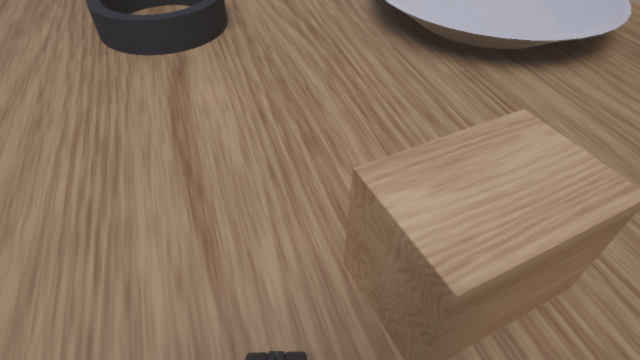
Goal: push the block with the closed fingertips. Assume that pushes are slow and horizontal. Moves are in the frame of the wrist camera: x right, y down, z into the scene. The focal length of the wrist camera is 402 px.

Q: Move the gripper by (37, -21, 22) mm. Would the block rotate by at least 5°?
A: Yes.

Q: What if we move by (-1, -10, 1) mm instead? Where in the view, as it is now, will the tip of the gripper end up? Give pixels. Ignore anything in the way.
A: (275, 326)
